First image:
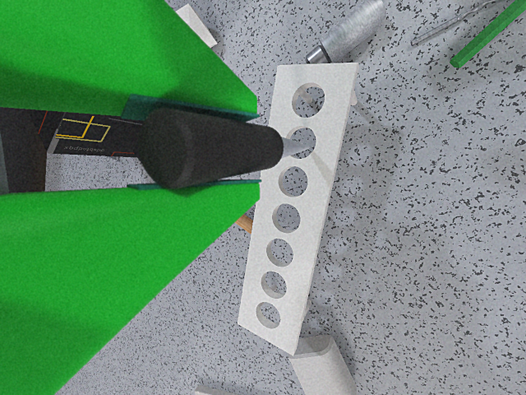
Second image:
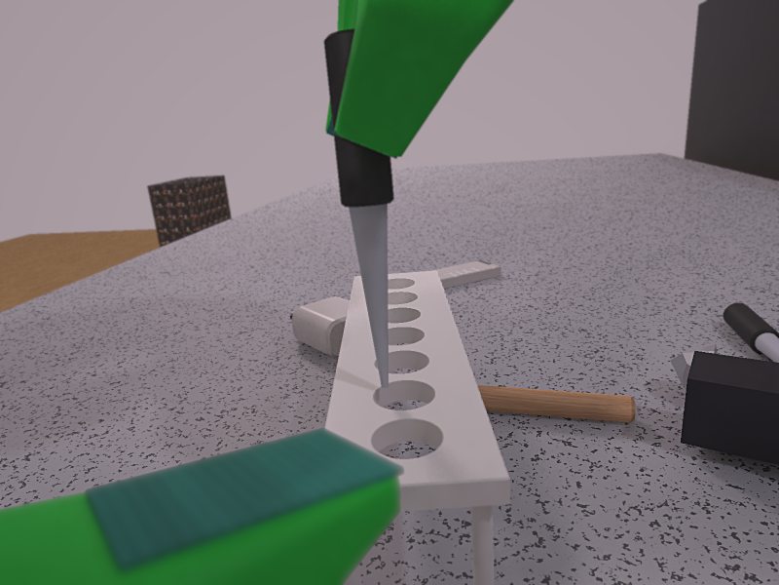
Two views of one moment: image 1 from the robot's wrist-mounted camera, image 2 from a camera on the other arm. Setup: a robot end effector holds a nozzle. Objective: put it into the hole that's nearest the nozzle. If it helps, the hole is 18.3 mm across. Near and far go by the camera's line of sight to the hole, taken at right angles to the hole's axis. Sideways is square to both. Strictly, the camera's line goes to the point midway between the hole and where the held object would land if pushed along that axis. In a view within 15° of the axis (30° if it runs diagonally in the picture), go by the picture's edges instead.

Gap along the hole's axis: 2 mm
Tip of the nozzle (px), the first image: (307, 147)
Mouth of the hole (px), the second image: (404, 394)
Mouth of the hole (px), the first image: (299, 142)
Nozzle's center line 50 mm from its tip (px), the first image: (268, 147)
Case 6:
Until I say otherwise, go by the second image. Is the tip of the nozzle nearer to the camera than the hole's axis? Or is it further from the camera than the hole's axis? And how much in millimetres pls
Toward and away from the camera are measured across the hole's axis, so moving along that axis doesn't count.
Further, 2 mm
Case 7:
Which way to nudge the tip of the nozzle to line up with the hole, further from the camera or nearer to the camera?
Nearer
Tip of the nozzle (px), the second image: (385, 386)
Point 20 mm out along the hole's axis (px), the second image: (399, 330)
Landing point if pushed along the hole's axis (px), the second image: (385, 392)
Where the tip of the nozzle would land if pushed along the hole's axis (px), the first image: (308, 147)
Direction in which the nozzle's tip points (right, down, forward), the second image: [0.09, 0.97, 0.23]
